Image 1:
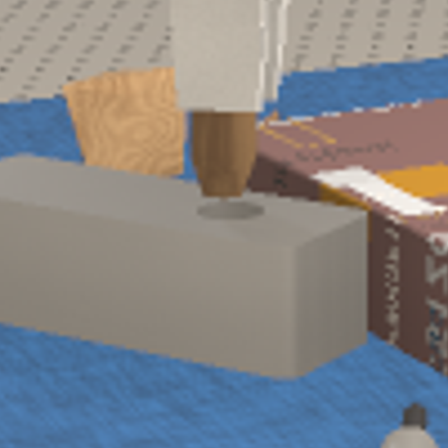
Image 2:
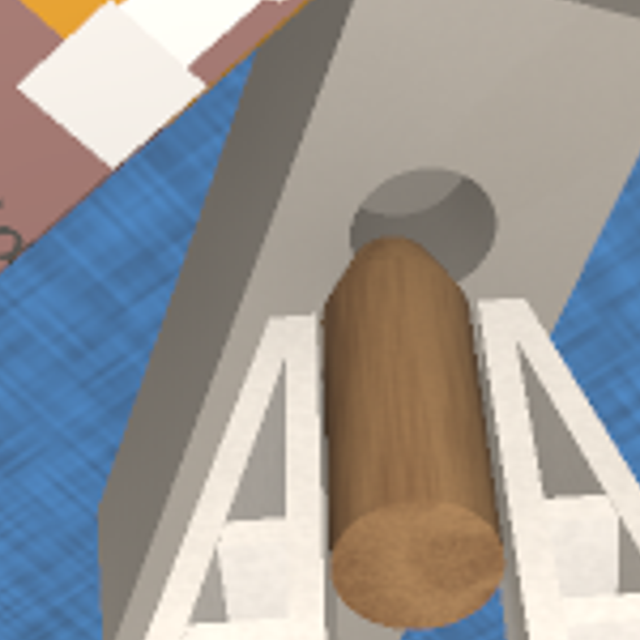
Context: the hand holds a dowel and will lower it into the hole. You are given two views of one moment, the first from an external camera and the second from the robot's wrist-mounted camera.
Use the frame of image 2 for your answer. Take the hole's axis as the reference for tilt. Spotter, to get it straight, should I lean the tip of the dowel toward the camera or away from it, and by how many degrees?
Toward the camera, 2°

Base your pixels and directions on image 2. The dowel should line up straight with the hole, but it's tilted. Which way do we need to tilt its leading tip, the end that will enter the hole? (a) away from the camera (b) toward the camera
b

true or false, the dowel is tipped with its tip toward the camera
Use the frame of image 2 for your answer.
false

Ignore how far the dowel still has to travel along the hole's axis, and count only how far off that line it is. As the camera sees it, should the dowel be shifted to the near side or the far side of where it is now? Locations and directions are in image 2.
the near side

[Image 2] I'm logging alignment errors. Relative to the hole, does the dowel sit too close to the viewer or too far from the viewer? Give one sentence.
It sits too far from the viewer.

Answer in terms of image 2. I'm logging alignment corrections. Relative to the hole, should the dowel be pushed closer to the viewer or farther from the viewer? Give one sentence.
It should be pushed closer to the viewer.

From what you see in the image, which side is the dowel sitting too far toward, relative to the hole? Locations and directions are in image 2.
The left

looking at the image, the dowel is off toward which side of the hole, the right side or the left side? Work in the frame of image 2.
the left side

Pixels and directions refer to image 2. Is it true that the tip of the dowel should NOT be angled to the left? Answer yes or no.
no

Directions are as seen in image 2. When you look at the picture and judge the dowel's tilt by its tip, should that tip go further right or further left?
The tip should go further left.

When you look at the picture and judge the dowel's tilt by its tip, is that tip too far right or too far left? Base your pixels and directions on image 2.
The tip is too far right.
